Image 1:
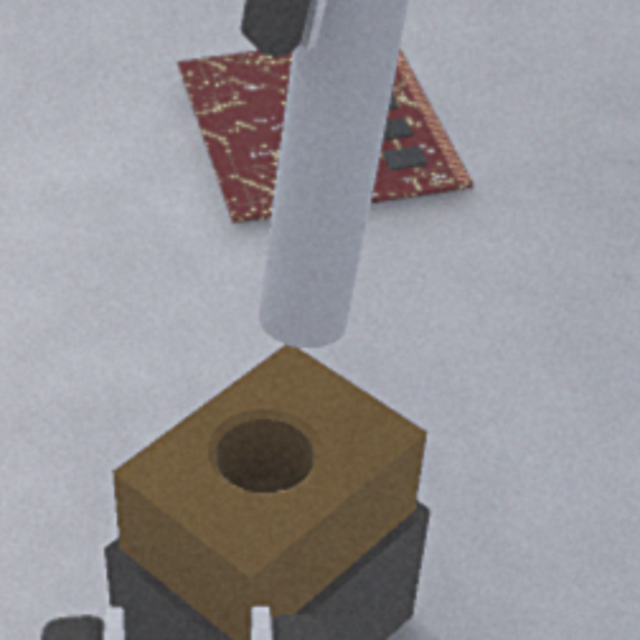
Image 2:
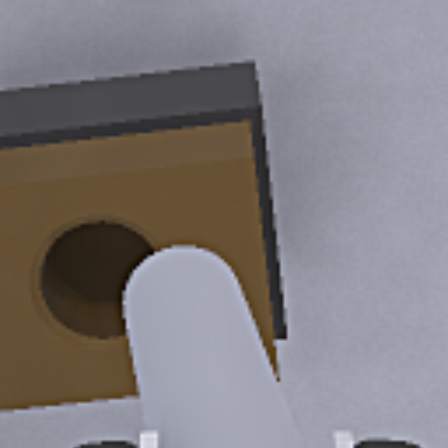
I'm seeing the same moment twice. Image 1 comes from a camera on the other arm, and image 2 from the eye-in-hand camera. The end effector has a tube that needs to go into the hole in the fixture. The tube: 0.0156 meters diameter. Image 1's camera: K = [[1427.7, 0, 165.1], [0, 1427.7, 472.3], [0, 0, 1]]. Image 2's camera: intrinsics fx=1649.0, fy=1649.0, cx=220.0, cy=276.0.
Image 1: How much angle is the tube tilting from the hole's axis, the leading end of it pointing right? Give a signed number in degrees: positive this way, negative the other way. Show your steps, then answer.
Leading end at [302, 319]
50 mm back along its center line: [344, 61]
If it were straight, that would be at [316, 71]
The difference has a component of 28.1 px right
At about 6.71 px/mm, that's 28.1 / 6.71 = 4.2 mm
Its tail end leans asin(4.2 / 50) = 5° that way, so its leading end points left
So: -5
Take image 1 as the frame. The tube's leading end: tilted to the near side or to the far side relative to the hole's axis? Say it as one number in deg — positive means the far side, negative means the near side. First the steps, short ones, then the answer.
Leading end at [302, 319]
50 mm back along its center line: [344, 61]
If it were straight, that would be at [316, 71]
The difference has a component of 13.2 px to the far side
At about 3.79 px/mm, that's 13.2 / 3.79 = 3.5 mm
Its tail end leans asin(3.5 / 50) = 4° that way, so its leading end points to the near side
So: -4
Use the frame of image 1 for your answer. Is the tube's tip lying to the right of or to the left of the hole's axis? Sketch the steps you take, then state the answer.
Leading end at [302, 319], hole at [265, 450]
Gap along the axis ≈ 21.9 mm
Pushed straight in, it lands at [298, 405]
Its miss has a component of 31.2 px right
Scale that way ≈ 5.44 px/mm
Offset = 31.2 / 5.44 = 5.7 mm
So: Right
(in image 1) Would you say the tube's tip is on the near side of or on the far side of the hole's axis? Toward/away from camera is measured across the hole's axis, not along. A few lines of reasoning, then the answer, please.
Image 1: leading end at [302, 319], hole at [265, 450]
Image 2: leading end at [182, 302], hole at [101, 283]
Let g be the gap along the axis, d the offset away from image 1's camera, and s the offset to the right in image 1
s ≈ 5.7 mm
In image 1 it looks 23.2 mm out along the axis: 0.67 g + 0.74 d - 0.01 s = 23.2
In image 2 it looks 0.6 mm out along the axis: 0.33 g - 0.81 d + 0.49 s = 0.6
Solving: g = 21.9 mm, d = 11.6 mm
So: Far side
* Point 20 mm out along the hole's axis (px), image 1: [267, 372]
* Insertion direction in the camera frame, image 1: [0.03, 0.66, 0.75]
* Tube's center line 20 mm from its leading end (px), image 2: [198, 358]
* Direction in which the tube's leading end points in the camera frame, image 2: [-0.12, -0.32, 0.94]
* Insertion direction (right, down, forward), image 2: [-0.01, -0.32, 0.95]
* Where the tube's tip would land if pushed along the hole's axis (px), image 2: [184, 252]
